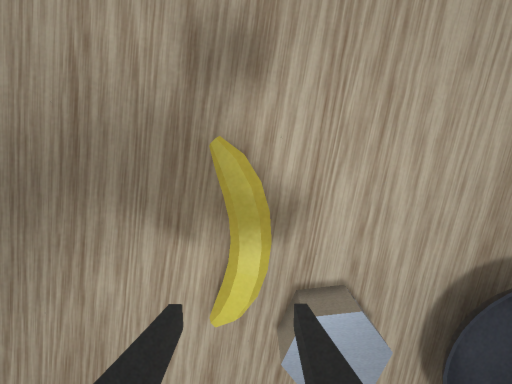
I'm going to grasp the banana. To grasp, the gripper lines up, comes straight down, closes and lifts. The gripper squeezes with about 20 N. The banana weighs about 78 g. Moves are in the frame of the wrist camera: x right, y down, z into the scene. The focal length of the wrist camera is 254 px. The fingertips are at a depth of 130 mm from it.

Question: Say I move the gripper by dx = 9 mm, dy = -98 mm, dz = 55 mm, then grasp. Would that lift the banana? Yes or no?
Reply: No
